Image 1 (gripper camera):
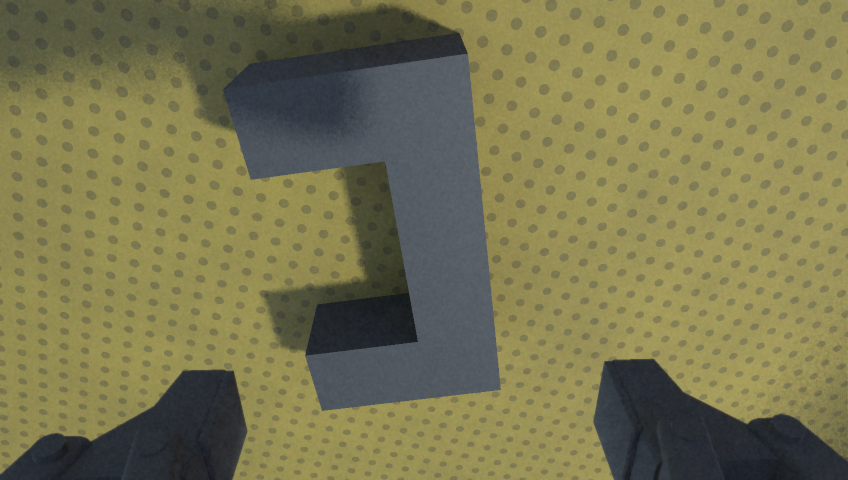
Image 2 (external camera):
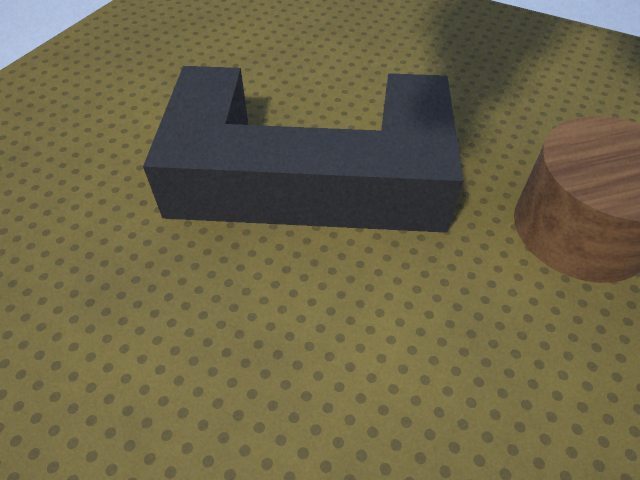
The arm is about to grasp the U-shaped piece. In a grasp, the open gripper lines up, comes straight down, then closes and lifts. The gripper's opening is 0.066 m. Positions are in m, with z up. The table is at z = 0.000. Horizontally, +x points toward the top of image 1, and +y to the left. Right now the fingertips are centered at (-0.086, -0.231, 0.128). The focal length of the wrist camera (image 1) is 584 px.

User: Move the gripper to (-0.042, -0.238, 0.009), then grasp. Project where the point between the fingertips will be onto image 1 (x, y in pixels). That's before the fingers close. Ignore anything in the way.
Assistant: (436, 32)

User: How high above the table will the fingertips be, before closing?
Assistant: 0.009 m

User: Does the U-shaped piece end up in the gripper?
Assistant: No.
